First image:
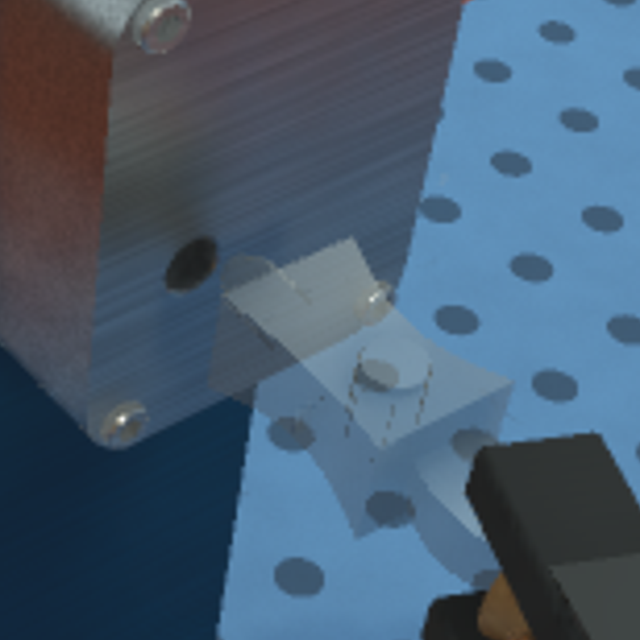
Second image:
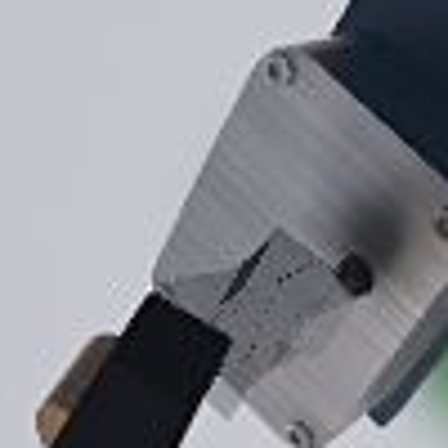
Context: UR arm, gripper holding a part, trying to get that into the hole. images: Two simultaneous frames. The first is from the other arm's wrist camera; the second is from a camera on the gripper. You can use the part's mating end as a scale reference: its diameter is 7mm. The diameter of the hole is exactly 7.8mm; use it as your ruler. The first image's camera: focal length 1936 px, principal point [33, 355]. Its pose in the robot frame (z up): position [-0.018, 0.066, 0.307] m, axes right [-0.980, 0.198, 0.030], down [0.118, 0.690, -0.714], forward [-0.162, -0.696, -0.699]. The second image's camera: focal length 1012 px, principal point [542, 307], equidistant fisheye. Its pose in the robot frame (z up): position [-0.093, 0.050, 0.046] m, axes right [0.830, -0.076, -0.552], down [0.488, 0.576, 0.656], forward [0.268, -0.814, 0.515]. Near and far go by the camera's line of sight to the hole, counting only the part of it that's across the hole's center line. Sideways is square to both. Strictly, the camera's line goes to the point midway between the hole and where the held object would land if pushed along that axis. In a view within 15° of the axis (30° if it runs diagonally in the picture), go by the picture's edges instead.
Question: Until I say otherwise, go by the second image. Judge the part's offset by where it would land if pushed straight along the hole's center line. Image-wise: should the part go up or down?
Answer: Down
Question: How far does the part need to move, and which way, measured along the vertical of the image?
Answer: 3 mm toward the bottom
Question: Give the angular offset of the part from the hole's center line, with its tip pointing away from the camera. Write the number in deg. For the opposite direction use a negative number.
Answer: 1
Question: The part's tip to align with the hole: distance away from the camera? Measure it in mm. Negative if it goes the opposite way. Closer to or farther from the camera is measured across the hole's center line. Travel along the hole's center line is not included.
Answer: -2
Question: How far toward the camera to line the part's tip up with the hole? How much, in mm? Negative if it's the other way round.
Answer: 2
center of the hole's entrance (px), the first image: [192, 265]
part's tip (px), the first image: [233, 268]
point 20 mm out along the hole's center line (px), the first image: [301, 364]
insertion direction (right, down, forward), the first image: [-0.57, -0.59, 0.58]
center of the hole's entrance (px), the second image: [354, 276]
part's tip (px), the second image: [328, 274]
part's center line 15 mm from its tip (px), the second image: [280, 302]
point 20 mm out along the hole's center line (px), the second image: [288, 314]
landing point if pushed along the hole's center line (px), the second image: [339, 267]
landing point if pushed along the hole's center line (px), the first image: [214, 250]
